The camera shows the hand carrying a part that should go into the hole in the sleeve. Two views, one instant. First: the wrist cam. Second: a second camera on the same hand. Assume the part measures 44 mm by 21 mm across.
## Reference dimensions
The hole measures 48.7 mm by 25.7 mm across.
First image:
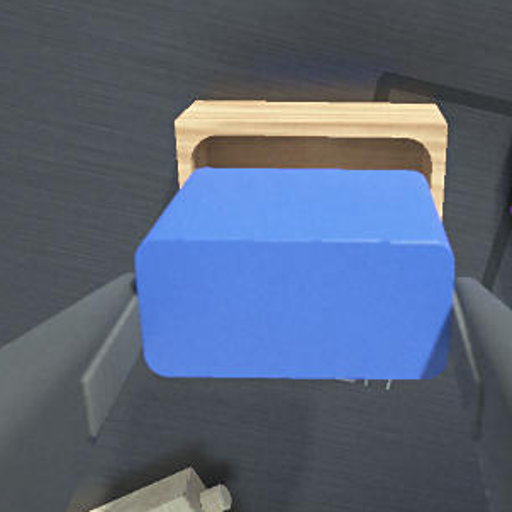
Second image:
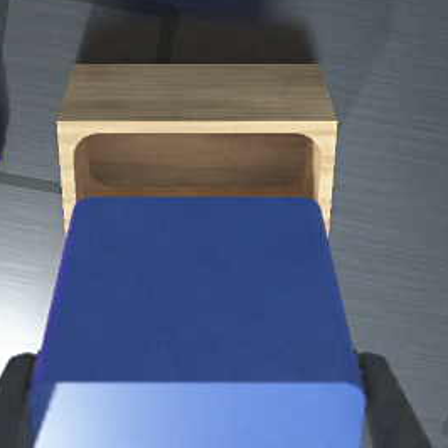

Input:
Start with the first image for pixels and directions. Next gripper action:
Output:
It's lined up and straight, so slide it straight in.
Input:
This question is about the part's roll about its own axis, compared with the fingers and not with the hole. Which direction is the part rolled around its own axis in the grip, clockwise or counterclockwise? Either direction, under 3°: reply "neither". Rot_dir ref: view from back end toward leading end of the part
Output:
neither
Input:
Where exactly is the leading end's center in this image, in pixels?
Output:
(308, 225)
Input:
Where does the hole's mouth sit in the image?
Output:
(311, 199)
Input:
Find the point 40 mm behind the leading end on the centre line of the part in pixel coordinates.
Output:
(296, 307)
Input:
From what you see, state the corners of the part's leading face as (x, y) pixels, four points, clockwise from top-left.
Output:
(185, 167), (429, 170), (423, 280), (193, 277)
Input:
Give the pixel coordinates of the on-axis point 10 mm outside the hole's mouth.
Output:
(309, 213)
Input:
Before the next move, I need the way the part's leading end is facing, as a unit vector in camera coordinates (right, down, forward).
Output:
[0.00, -0.43, 0.90]
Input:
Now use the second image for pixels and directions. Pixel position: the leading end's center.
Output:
(197, 245)
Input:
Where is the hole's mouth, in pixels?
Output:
(197, 188)
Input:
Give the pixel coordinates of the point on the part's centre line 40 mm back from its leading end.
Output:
(197, 430)
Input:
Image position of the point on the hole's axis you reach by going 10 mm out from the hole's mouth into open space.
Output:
(197, 218)
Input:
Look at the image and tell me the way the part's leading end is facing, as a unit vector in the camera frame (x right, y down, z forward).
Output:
[0.00, -0.41, 0.91]
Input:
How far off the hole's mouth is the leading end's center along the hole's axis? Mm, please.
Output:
18 mm
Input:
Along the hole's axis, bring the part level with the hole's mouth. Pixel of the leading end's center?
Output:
(197, 188)
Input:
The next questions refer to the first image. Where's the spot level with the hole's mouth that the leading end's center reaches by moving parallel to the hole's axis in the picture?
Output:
(311, 199)
